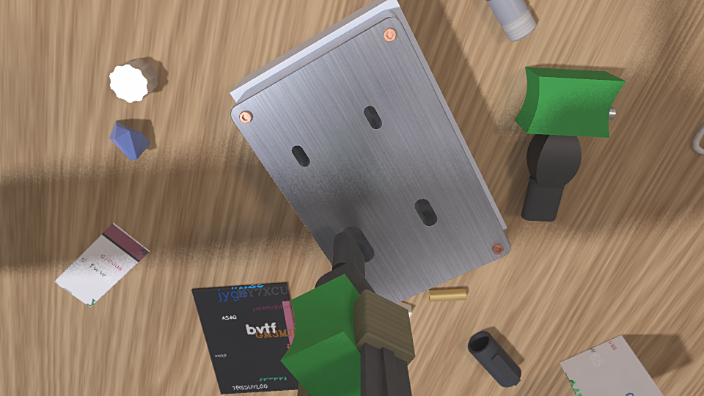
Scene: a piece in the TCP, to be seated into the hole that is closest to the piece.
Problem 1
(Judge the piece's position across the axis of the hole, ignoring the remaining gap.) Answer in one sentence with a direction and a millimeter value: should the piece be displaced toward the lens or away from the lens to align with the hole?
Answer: It should be displaced 6 mm away from the lens.
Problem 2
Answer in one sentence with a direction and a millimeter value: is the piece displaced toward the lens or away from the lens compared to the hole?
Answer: It is displaced 6 mm toward the lens.
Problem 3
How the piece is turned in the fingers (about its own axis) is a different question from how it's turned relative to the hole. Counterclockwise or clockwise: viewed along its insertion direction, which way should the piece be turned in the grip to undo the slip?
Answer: It should be turned counterclockwise in the grip.
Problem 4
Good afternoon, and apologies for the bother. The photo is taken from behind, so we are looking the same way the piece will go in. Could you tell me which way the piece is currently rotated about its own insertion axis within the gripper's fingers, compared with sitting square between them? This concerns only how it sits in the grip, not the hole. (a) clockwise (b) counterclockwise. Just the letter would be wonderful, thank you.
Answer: a
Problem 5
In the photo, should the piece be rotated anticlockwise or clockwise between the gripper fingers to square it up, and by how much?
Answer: It should be rotated 28° anticlockwise between the fingers.
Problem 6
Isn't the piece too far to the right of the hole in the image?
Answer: No
